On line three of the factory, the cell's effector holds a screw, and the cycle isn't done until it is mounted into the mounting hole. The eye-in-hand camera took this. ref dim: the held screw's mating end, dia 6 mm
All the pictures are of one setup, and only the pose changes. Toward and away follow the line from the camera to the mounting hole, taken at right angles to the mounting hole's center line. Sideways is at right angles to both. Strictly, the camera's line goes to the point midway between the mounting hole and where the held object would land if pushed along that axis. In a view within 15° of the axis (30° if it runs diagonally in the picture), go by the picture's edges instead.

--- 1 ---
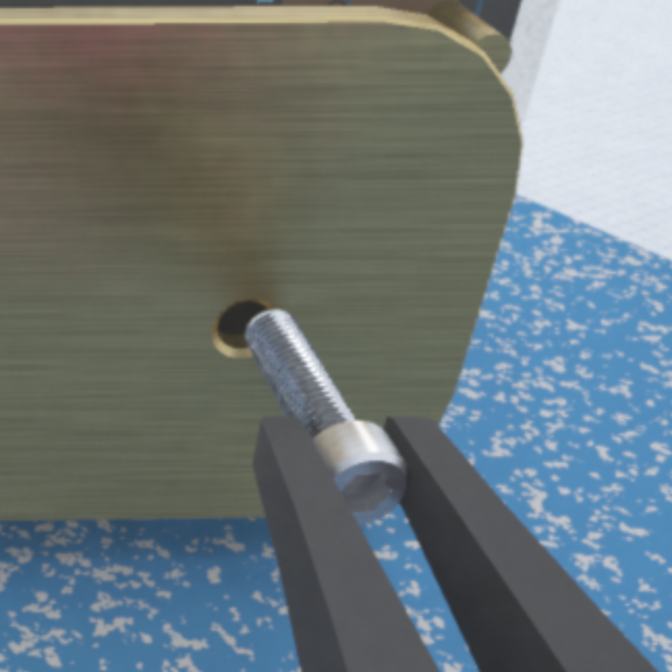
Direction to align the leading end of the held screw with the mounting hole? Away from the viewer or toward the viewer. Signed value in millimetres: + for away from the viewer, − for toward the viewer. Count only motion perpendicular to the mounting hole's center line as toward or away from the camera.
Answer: +0.4
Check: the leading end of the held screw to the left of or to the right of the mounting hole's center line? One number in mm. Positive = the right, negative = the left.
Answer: +2.2
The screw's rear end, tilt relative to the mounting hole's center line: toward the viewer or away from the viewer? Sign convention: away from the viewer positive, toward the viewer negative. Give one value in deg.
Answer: +3

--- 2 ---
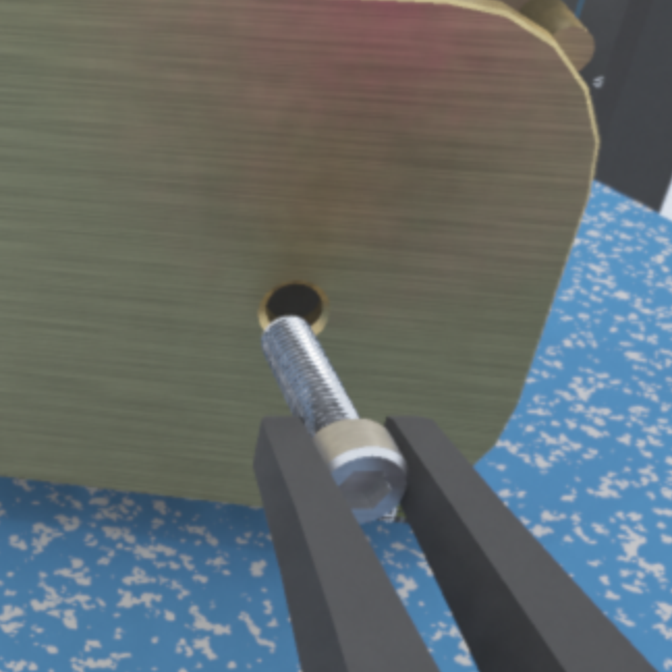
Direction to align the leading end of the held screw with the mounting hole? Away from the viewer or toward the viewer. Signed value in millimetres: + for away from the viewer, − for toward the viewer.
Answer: -1.4
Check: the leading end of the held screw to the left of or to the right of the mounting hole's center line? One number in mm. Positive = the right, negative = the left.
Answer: -1.3
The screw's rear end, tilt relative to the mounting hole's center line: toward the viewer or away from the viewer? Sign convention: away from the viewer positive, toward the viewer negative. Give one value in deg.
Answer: +3

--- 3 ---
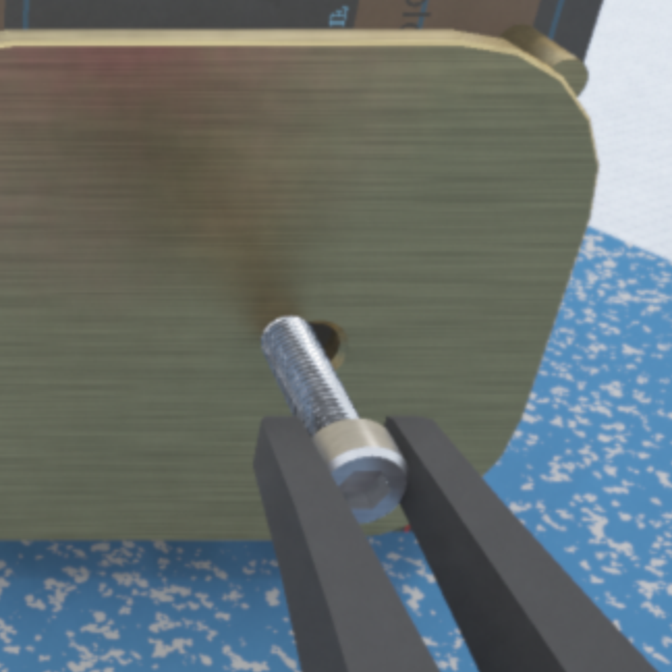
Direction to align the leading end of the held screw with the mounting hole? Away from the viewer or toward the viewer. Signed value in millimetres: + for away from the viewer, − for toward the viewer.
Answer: +4.2
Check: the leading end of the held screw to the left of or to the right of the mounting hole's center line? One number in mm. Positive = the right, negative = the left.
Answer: -2.1
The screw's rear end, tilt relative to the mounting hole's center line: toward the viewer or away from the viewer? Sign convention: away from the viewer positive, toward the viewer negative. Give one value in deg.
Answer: 0

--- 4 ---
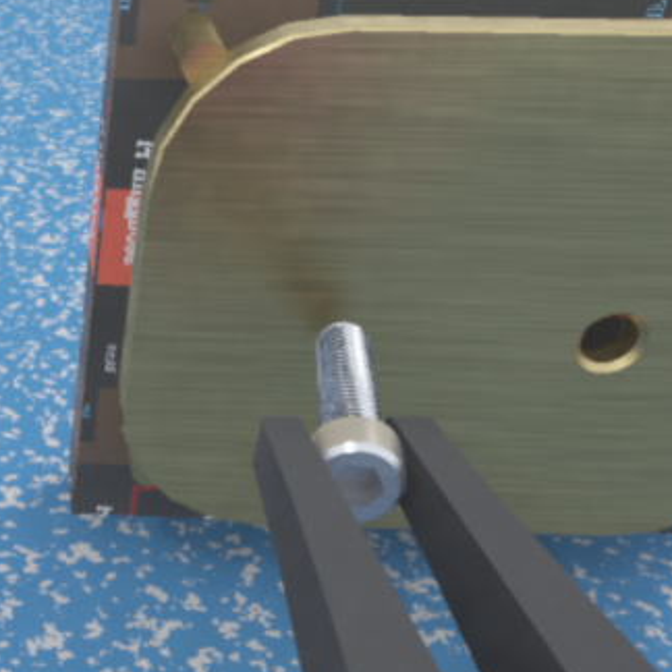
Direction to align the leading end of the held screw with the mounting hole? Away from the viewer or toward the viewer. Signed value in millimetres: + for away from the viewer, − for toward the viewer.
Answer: +21.8
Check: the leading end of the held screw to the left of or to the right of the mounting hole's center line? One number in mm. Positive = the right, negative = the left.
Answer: -24.2
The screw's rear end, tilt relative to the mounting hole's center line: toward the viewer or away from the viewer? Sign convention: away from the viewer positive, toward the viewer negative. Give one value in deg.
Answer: -8

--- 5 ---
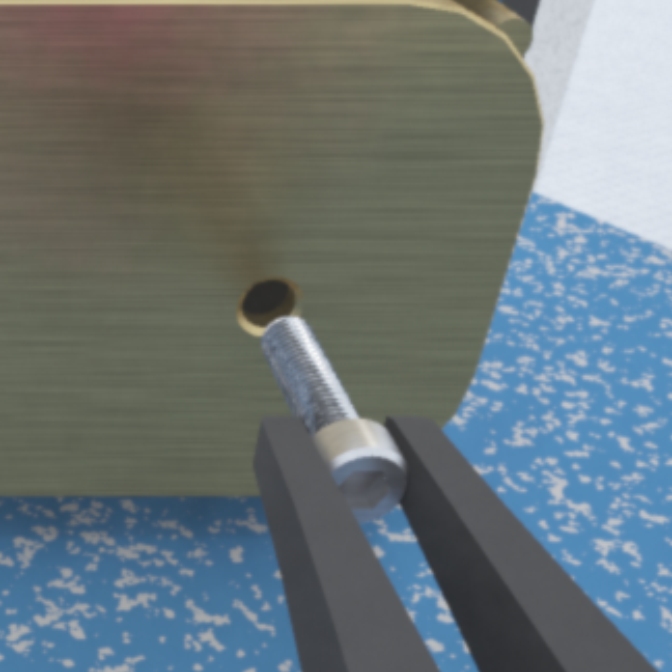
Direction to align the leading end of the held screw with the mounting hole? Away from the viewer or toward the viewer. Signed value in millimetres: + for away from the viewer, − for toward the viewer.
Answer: 0.0
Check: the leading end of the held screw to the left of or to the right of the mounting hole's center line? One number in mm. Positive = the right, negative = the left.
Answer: 0.0
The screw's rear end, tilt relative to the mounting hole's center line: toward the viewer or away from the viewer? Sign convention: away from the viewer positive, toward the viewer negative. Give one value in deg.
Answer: 0

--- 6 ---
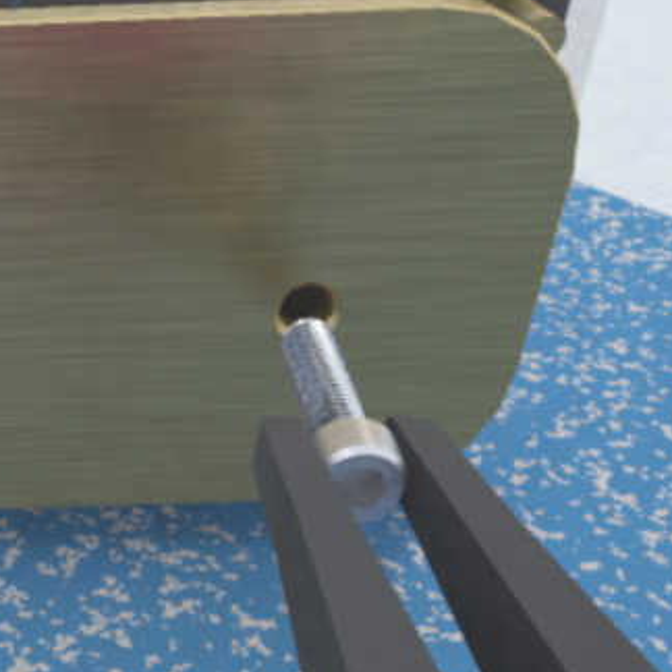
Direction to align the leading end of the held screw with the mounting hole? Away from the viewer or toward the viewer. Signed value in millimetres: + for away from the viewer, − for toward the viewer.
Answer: +1.4
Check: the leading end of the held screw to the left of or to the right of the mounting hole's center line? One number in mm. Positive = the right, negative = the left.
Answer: -1.6
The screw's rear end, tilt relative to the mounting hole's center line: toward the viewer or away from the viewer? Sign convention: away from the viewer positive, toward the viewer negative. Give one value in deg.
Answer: -4

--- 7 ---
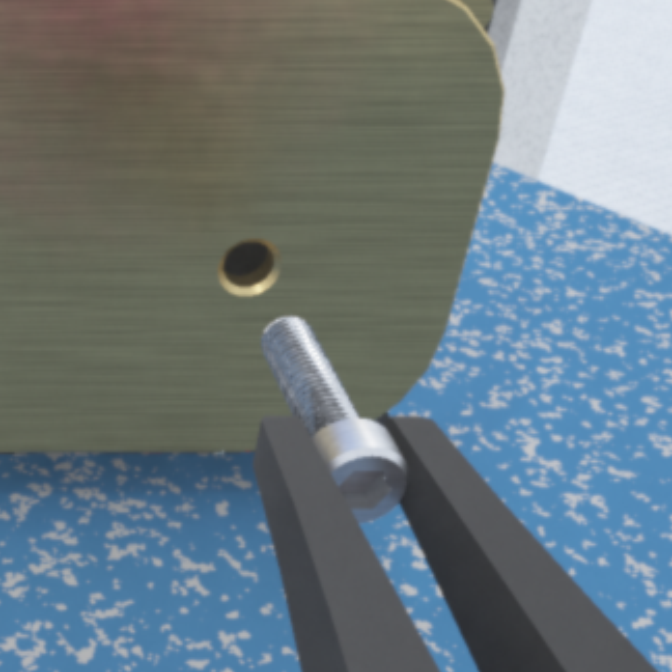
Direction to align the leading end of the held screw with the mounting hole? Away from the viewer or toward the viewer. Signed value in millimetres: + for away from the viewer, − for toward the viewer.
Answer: 0.0
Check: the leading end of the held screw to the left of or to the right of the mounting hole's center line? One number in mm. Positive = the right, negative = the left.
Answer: 0.0
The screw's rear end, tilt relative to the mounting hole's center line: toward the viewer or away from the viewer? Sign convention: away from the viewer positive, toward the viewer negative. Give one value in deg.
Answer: 0

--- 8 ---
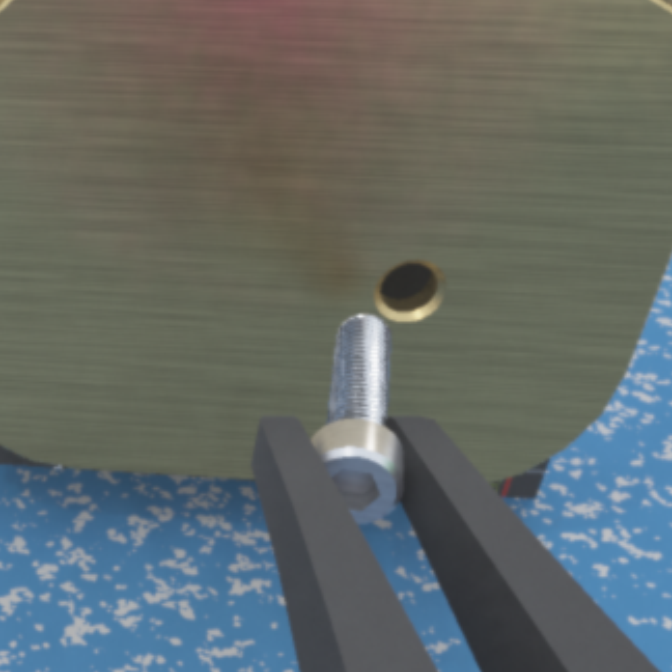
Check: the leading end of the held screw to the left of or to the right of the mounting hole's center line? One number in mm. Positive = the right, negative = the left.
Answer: -6.5
